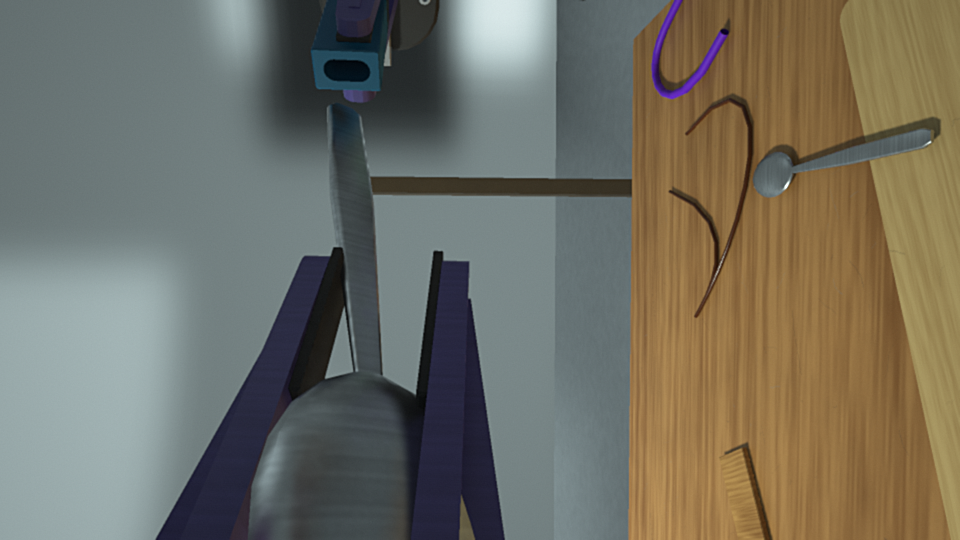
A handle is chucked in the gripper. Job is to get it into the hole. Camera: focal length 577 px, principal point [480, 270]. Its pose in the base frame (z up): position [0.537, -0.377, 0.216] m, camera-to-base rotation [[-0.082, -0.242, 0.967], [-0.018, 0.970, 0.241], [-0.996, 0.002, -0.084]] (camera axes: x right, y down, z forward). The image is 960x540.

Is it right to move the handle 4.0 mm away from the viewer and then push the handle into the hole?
No. That move goes the wrong way. Swing the handle's back end 6 deg to the left and 10 deg away from the viewer, pivoting on its leading end. Roll it 24 deg anticlockwise, as seen from its back end. Move the handle 4.0 mm toward the viewer. Then push it straight in.

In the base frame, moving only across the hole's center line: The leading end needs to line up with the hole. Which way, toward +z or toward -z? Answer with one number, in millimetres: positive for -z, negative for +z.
0.0

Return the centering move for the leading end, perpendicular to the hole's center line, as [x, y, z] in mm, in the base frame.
[-2.2, -3.5, 0.0]

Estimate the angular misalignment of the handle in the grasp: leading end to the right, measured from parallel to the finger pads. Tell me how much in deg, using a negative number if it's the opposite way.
-14

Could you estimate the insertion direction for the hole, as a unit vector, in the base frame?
[0.85, -0.53, 0.00]

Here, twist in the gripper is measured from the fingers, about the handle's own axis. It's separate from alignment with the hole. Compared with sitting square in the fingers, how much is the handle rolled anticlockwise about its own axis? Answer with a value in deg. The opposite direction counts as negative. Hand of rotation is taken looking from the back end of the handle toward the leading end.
-26

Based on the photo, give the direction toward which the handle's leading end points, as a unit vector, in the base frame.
[0.91, -0.39, 0.15]

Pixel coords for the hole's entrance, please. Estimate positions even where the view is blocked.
[346, 70]

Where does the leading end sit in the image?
[343, 108]

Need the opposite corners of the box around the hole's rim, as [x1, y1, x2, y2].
[323, 59, 370, 82]

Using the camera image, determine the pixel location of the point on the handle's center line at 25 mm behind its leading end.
[347, 150]

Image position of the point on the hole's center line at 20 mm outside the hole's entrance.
[338, 109]

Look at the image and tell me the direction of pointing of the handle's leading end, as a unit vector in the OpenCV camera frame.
[-0.22, -0.60, 0.77]

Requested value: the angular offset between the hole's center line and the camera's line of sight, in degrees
28

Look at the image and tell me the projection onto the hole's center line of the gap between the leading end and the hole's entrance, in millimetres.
12.5

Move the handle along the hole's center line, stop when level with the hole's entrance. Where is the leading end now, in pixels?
[348, 84]
